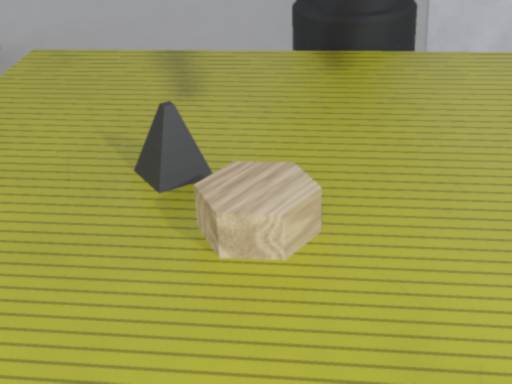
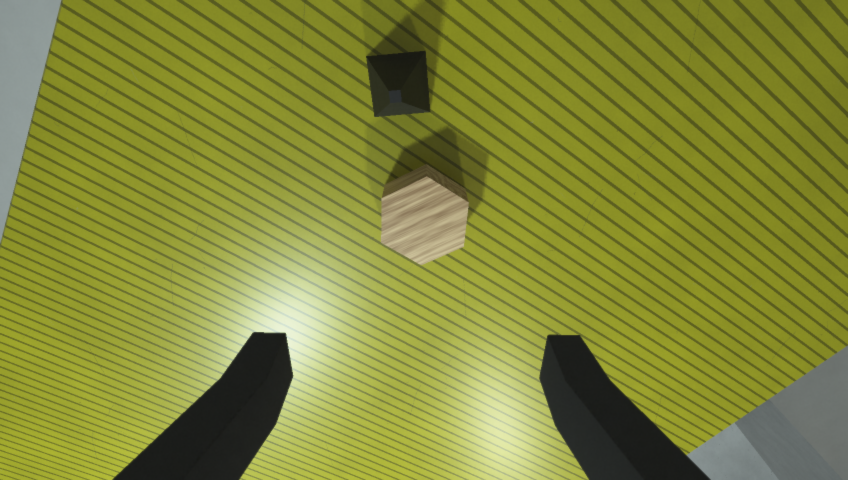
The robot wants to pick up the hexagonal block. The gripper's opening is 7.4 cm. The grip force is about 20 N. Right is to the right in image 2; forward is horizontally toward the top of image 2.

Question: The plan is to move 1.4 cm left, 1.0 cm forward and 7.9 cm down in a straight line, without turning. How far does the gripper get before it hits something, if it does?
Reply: All the way
